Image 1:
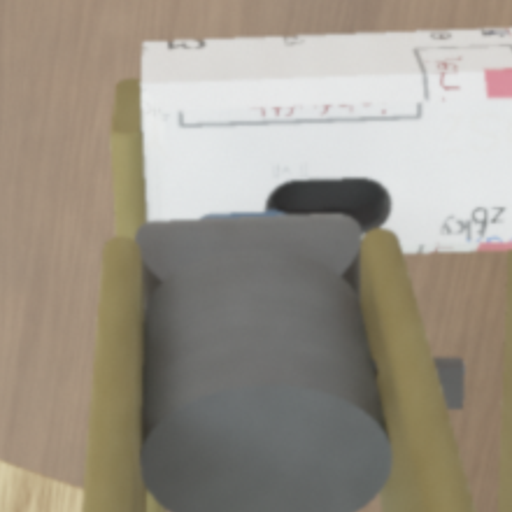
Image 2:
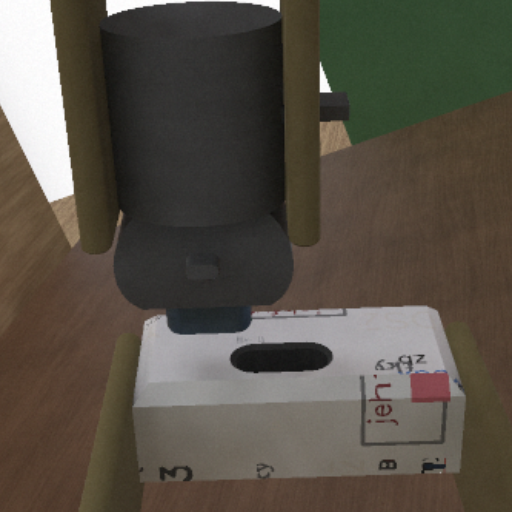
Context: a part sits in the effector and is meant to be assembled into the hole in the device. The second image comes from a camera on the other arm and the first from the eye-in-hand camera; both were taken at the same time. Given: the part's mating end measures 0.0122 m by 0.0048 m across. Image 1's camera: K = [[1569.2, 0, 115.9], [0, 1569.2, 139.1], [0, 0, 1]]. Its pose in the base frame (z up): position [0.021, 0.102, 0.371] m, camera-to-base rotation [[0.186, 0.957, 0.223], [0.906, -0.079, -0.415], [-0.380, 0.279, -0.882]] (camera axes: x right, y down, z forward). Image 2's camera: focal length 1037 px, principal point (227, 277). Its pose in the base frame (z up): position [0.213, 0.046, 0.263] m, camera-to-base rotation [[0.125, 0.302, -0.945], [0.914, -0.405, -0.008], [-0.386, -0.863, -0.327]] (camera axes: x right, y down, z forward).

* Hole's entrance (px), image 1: (328, 207)
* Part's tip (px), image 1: (243, 229)
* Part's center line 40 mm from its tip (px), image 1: (262, 435)
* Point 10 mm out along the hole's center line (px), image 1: (336, 247)
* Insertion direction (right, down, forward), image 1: [0.03, -0.41, 0.91]
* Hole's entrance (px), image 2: (281, 357)
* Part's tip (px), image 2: (209, 325)
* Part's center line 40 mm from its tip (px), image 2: (192, 52)
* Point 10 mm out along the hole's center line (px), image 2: (279, 297)
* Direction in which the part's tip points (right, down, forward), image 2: [0.04, 0.87, 0.49]
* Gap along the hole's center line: 5.6 mm
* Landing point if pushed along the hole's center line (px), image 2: (211, 358)
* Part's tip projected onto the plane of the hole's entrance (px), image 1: (241, 207)
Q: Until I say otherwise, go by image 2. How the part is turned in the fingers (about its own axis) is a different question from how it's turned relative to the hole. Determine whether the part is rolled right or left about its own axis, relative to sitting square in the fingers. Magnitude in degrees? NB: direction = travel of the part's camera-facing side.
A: 0°
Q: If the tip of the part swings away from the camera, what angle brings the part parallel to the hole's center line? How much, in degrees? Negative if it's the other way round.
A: 0
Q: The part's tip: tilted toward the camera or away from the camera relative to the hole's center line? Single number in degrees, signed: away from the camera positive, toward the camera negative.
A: 0
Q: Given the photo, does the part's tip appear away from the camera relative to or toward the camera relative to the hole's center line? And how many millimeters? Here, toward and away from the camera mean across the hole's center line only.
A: Away, 0.5 mm
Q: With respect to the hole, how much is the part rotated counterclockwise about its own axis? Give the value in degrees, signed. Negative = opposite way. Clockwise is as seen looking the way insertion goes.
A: 0
